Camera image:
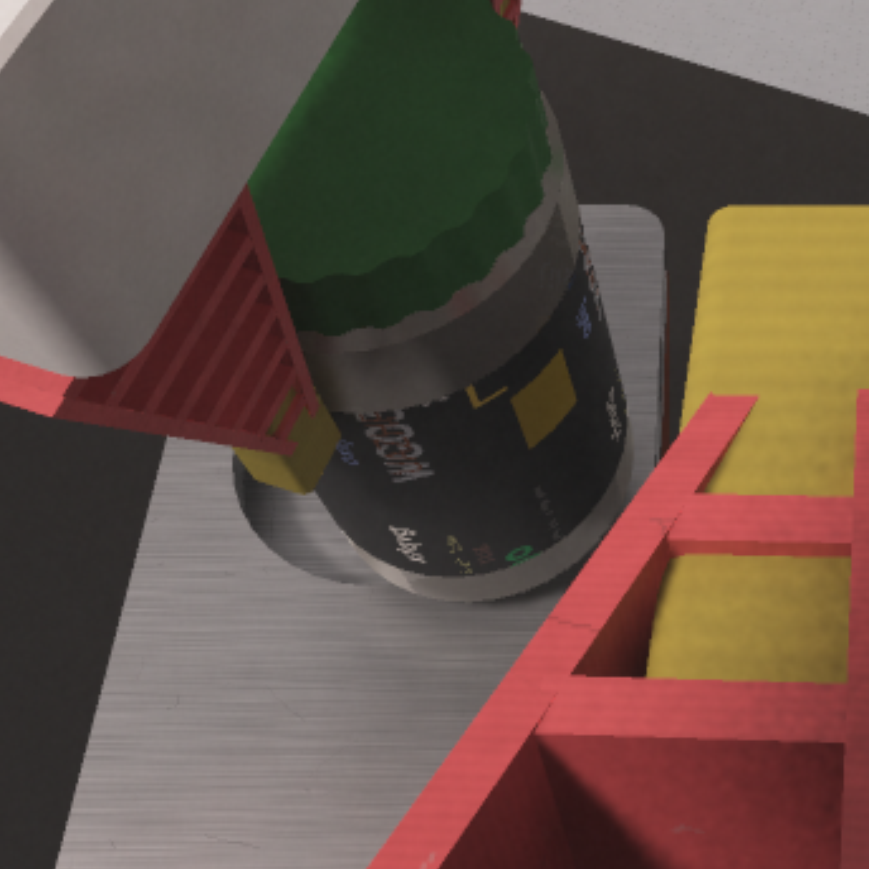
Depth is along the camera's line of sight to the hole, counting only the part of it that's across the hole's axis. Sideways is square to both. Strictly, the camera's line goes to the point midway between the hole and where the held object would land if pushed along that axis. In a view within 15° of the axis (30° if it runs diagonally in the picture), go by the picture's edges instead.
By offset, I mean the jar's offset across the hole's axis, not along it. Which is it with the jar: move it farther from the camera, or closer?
Move it farther from the camera, 14.9 mm.
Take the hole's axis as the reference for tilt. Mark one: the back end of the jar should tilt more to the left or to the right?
right
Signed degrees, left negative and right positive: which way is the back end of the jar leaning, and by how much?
-4°
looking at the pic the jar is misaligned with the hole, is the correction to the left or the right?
to the left
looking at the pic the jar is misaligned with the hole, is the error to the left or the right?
to the right
